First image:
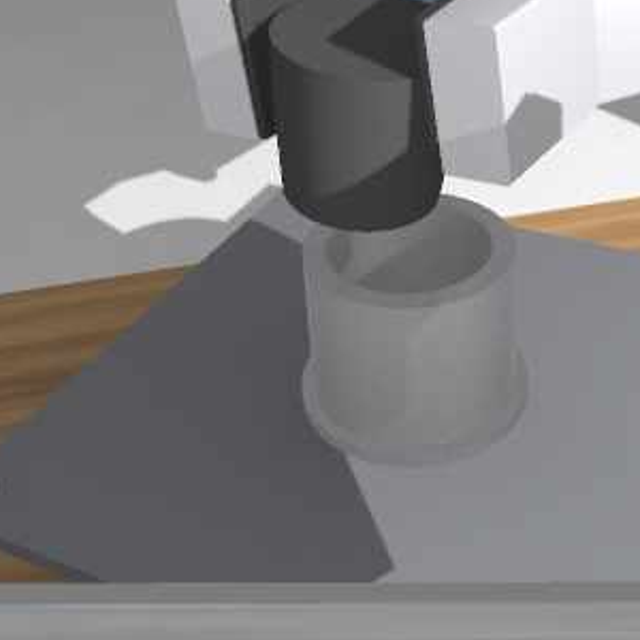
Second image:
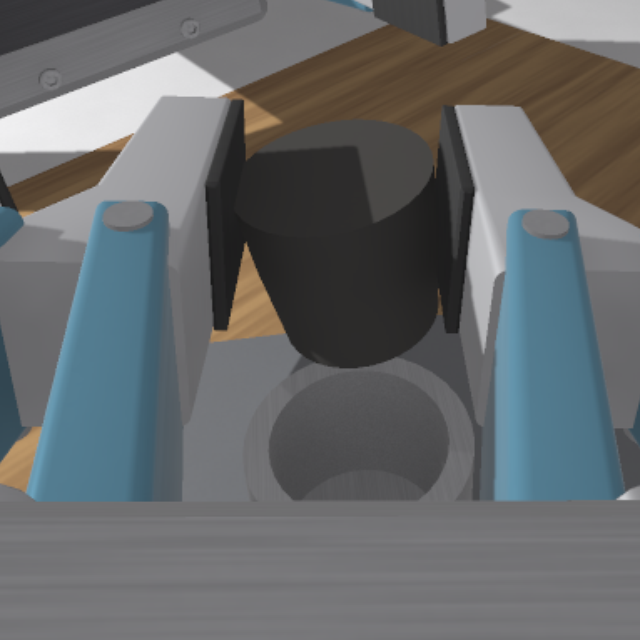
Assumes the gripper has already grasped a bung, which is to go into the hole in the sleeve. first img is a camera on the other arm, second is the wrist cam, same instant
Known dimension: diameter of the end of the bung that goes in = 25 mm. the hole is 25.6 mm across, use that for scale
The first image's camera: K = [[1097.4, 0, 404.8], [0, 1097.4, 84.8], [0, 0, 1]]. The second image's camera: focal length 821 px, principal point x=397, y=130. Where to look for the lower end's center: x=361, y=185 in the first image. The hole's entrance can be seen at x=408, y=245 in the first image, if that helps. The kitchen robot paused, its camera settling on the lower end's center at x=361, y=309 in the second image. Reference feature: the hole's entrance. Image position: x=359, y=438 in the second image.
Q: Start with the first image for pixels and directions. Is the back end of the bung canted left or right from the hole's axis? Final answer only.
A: right

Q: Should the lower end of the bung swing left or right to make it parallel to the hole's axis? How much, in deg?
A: 6 deg right

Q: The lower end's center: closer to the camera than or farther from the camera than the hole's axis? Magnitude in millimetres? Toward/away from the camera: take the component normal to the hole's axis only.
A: 8 mm closer

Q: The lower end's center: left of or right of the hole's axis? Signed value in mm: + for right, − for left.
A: -6

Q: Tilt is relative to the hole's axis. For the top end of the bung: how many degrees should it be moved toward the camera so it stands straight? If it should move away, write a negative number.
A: -4°

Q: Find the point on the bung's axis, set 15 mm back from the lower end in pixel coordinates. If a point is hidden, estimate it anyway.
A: x=367, y=92

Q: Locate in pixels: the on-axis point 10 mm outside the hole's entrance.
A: x=406, y=188

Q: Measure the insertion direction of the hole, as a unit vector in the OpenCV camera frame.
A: [0.04, 0.91, 0.41]

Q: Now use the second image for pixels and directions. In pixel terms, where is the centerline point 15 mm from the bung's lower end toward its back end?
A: x=343, y=226

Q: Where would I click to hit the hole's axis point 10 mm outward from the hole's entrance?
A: x=356, y=389

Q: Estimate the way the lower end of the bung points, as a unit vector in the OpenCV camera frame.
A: [0.14, 0.85, 0.51]

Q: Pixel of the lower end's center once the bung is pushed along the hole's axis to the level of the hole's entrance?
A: x=365, y=383

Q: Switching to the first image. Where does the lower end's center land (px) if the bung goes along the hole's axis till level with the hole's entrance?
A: x=367, y=276
